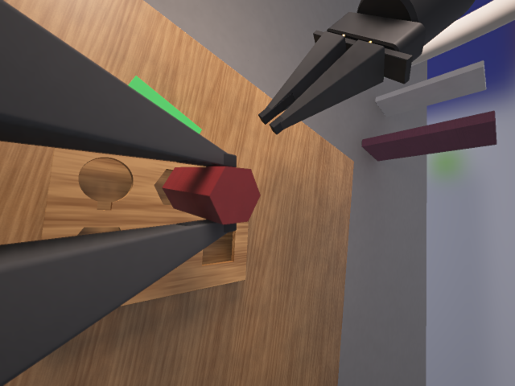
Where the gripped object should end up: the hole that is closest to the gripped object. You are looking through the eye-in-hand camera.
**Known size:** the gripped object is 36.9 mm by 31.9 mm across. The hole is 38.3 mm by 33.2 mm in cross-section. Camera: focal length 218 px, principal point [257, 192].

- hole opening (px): [175, 187]
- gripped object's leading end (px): [185, 188]
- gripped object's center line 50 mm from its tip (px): [220, 193]
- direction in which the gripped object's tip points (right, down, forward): [-0.68, -0.08, 0.73]
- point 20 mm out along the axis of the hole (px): [184, 186]
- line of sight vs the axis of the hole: 22°
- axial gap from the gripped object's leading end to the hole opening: 36.0 mm
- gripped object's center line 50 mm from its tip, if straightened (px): [219, 183]
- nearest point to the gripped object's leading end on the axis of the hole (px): [192, 185]
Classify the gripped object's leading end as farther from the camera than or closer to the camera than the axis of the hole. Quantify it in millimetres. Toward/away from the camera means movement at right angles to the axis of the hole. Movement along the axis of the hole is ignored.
closer, 6.3 mm
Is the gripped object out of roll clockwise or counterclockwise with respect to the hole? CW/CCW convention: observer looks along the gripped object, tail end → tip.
counterclockwise
